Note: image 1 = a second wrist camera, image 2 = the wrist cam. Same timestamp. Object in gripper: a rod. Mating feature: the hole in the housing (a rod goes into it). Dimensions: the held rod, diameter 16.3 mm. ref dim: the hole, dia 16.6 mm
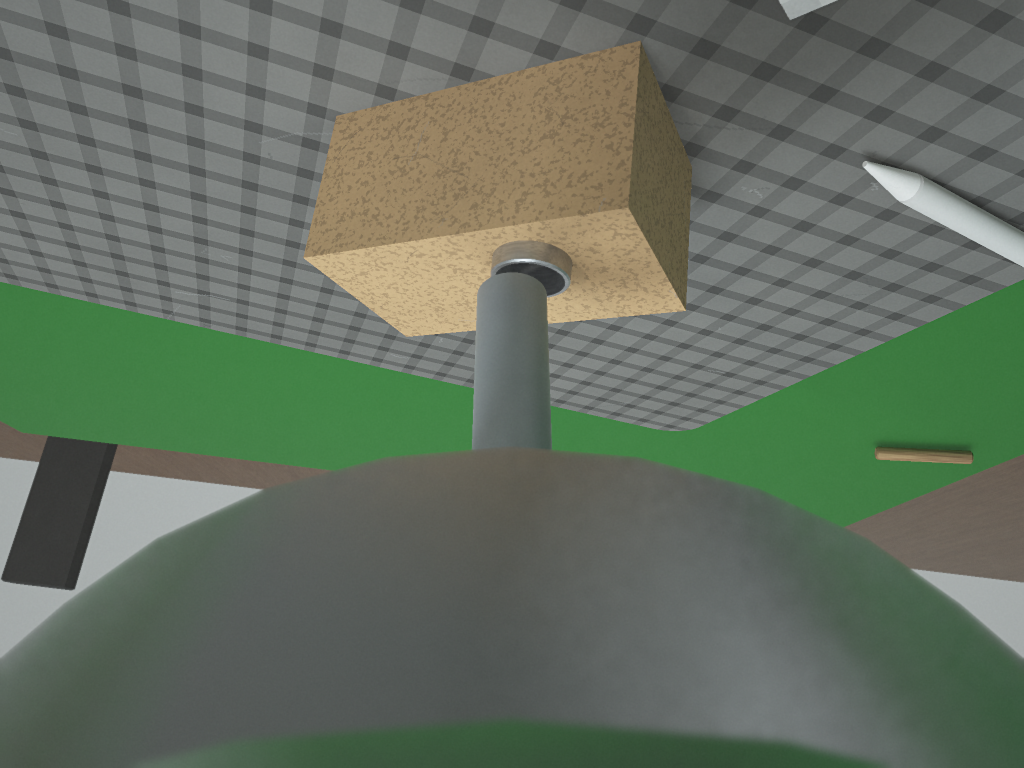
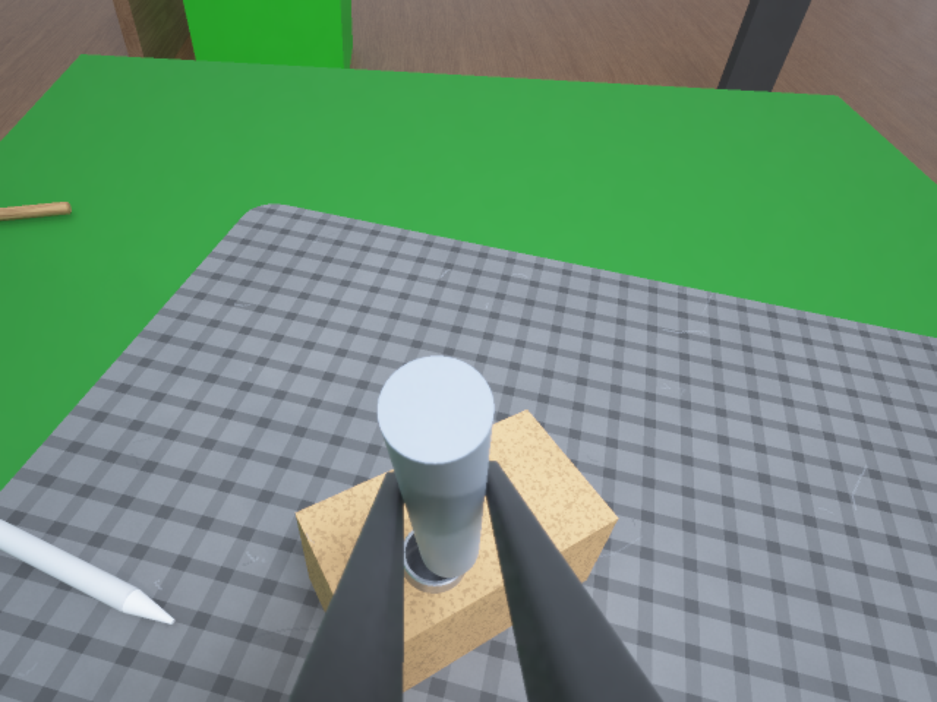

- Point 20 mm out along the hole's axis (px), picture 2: x=438, y=516
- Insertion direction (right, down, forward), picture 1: [0.11, -0.93, 0.35]
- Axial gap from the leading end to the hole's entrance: 5.2 mm

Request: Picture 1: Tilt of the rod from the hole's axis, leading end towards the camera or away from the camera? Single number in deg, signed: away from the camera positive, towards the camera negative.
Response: 15

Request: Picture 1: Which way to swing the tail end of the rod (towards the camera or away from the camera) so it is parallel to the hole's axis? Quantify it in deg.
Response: Away, 15 deg
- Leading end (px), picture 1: x=511, y=296
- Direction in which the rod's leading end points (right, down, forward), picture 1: [0.00, -0.81, 0.58]
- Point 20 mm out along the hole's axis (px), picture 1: x=520, y=358
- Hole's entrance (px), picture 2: x=434, y=552
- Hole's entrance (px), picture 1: x=530, y=280
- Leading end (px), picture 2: x=449, y=546
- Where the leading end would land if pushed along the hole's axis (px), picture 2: x=448, y=555
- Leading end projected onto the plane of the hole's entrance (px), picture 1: x=514, y=276

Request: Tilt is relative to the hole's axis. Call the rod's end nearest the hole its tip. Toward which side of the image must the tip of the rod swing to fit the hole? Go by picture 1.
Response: Right
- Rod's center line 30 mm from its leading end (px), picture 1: x=511, y=403

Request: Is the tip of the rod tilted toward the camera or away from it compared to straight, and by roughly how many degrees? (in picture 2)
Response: Away from the camera, 16°

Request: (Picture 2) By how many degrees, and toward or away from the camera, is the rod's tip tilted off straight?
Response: 16 degrees, away from the camera.
